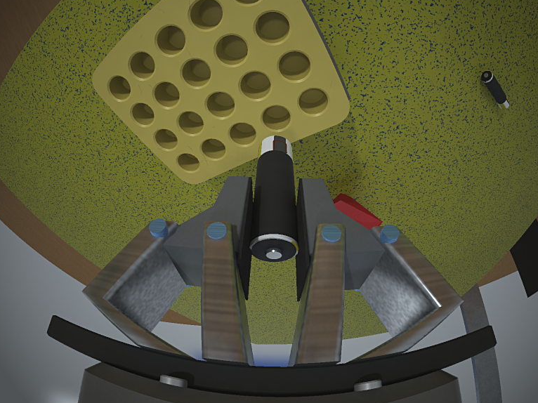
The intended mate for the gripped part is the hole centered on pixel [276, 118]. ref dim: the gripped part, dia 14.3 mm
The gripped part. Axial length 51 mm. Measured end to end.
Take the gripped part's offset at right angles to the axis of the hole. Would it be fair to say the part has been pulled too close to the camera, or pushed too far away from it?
pulled
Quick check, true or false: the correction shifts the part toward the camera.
False
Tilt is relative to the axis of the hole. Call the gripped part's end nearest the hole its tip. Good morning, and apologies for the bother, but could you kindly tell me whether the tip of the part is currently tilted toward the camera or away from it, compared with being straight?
Away
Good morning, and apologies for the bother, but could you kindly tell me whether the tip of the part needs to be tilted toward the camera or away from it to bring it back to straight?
Toward
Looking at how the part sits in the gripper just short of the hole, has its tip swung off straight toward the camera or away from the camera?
Its tip has swung 2° away from the camera.
